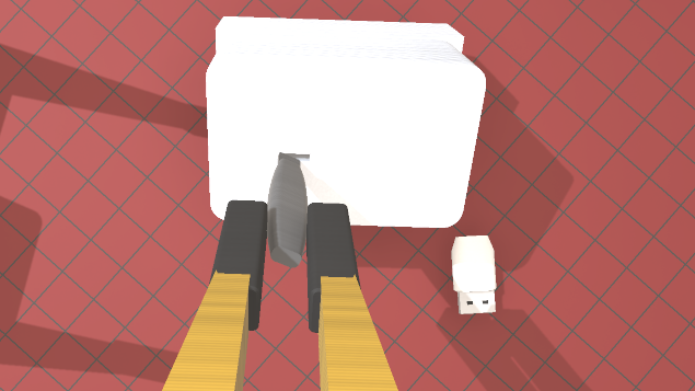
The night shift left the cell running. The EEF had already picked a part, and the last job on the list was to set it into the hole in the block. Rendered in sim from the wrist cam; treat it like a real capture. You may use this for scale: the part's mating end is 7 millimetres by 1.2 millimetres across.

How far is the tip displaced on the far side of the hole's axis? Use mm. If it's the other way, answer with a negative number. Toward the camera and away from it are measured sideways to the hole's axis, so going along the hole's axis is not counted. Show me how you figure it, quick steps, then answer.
Tip at (289, 157), hole at (296, 157)
Gap along the axis ≈ 0.2 mm
Pushed straight in, it lands at (289, 157)
Its miss has a component of 0.6 px towards the camera
Scale that way ≈ 3.05 px/mm
Offset = 0.6 / 3.05 = 0.2 mm
Final answer: -0.2

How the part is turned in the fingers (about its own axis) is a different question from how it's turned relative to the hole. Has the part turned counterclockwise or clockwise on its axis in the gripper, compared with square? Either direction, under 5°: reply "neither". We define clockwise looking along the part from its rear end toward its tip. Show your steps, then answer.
Across its tip, its midline runs from (280, 153) to (297, 161)
Square in the fingers, that would run from (279, 156) to (298, 157)
So it's rolled about 22° clockwise
Final answer: clockwise

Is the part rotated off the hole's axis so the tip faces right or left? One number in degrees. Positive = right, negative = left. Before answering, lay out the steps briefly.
Tip at (289, 157)
50 mm back along its center line: (286, 233)
If it were straight, that would be at (286, 233)
The difference has a component of 0.0 px left
At about 4.23 px/mm, that's 0.0 / 4.23 = 0.0 mm
Its rear end leans asin(0.0 / 50) = 0° that way
Final answer: 0

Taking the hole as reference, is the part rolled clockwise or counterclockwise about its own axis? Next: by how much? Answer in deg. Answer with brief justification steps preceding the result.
Across its tip, its midline runs from (280, 153) to (297, 161)
Matched to the hole, that would run from (279, 156) to (298, 157)
So it's rolled about 22° clockwise
Final answer: 22° clockwise
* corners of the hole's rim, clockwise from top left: (284, 154), (309, 154), (309, 161), (283, 160)
